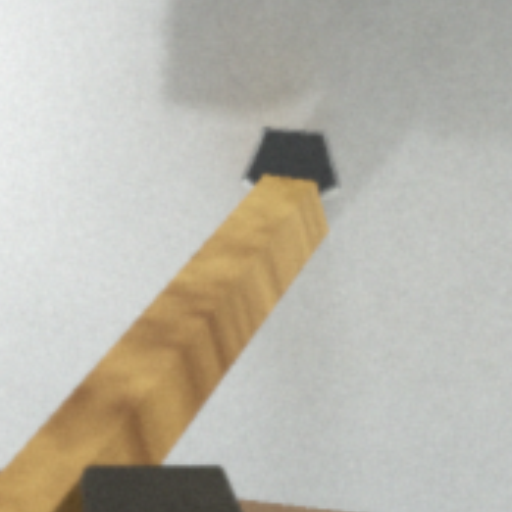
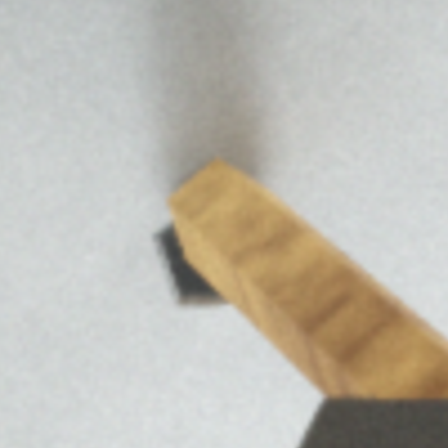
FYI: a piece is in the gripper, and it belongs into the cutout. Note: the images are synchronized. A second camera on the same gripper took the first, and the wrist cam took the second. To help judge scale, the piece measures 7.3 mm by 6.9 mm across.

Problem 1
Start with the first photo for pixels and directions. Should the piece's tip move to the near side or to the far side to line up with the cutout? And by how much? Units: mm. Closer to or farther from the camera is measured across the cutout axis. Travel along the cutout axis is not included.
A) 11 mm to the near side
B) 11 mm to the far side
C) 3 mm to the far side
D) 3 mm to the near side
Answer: D
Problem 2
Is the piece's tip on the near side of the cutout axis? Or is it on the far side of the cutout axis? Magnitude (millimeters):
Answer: far side, 3 mm
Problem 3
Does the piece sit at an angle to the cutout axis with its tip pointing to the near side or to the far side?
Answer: near side
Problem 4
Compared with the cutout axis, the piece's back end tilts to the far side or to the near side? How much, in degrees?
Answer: far side, 1.6 degrees
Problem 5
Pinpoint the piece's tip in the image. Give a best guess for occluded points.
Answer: [290, 210]
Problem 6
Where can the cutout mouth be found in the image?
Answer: [291, 170]
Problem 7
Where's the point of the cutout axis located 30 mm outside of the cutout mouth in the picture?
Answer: [277, 297]
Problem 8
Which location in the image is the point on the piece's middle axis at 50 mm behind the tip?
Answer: [90, 458]
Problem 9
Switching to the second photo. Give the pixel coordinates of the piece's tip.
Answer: [216, 209]
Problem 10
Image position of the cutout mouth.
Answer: [216, 253]
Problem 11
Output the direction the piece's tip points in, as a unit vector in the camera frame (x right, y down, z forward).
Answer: [-0.41, -0.15, 0.90]
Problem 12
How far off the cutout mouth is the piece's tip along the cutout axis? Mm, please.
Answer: 1 mm
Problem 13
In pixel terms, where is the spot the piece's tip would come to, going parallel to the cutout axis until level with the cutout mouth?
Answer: [215, 206]
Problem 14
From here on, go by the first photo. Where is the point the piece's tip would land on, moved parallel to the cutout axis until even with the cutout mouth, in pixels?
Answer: [290, 207]
